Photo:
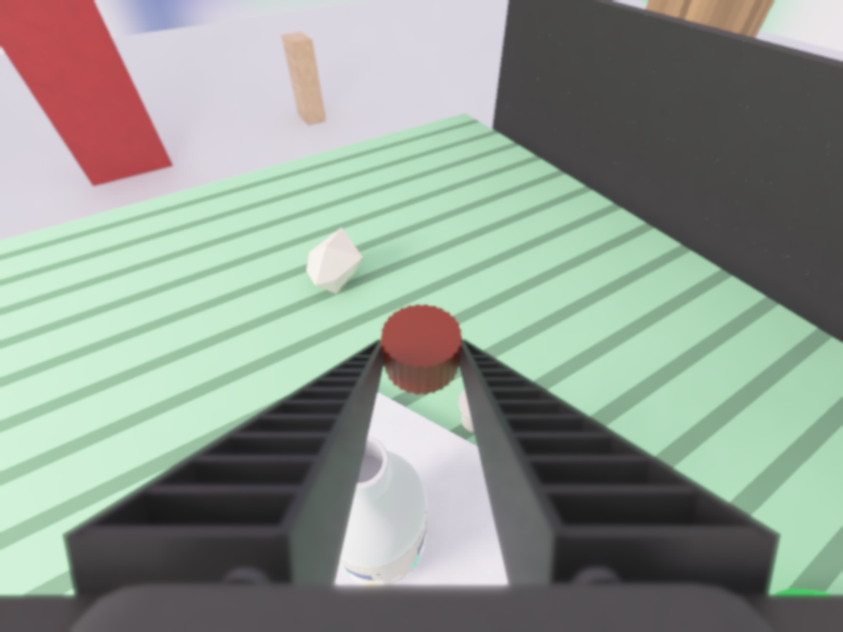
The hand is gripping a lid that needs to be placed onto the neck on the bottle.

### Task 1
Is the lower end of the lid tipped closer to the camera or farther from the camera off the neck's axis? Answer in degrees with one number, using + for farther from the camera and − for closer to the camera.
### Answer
0

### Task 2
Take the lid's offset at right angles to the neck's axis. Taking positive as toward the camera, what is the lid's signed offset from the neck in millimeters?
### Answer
-16.0 mm

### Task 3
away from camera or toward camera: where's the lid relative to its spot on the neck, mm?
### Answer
away from camera, 16.0 mm
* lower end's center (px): [421, 362]
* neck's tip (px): [360, 460]
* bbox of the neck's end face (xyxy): [334, 436, 387, 487]
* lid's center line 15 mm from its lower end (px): [421, 337]
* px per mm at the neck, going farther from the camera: 2.3
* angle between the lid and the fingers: 53 deg
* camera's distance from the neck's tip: 19.0 cm
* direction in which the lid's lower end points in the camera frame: [0.00, 0.66, 0.75]
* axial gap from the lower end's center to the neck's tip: 43.6 mm
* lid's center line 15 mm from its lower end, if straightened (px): [421, 337]
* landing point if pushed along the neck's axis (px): [421, 417]
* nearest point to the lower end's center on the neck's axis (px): [347, 410]
